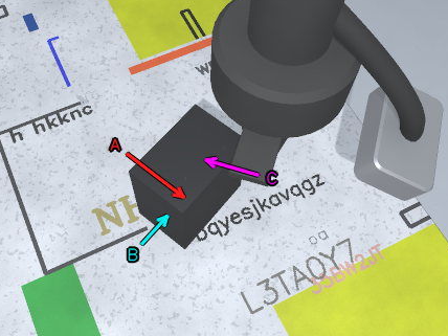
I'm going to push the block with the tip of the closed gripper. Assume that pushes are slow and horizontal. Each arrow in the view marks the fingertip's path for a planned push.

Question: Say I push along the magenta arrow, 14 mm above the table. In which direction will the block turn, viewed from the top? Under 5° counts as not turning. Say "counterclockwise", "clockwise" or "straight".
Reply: counterclockwise
